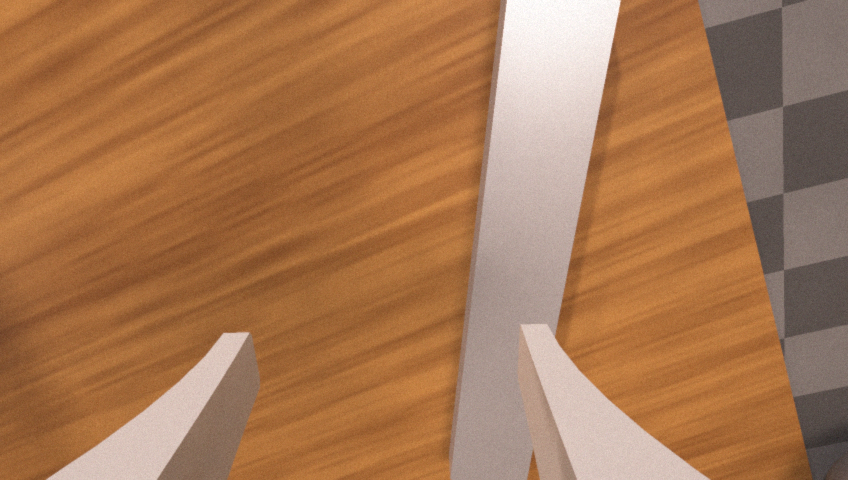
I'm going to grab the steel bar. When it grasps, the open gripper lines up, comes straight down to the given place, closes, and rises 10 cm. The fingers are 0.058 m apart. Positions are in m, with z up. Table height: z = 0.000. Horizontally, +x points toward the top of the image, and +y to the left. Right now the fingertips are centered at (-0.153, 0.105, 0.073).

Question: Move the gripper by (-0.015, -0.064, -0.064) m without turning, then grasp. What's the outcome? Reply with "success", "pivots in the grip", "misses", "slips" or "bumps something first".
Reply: bumps something first

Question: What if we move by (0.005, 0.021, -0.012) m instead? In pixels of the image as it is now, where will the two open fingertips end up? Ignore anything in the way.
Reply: (177, 309) and (421, 302)

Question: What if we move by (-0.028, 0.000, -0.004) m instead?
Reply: (274, 443) and (508, 436)
